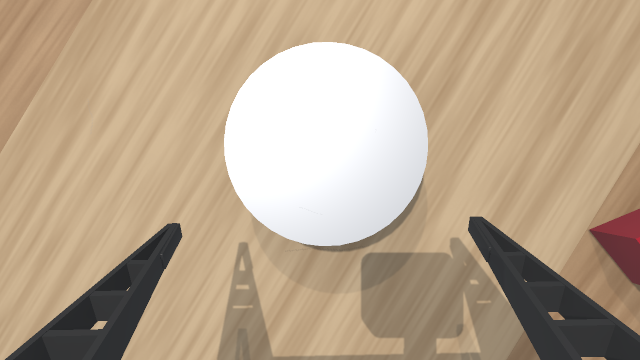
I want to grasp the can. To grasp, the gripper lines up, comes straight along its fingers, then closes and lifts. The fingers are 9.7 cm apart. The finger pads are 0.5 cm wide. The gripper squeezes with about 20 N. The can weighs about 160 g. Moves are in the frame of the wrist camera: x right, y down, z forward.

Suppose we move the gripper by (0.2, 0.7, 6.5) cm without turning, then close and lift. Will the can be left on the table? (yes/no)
yes

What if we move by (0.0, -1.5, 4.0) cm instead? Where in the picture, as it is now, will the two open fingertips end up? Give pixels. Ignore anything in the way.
(210, 184) and (436, 179)

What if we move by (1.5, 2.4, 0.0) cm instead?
(224, 300) and (512, 294)

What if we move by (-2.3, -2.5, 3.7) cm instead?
(155, 160) and (384, 154)

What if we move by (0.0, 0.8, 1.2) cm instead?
(191, 248) and (457, 243)
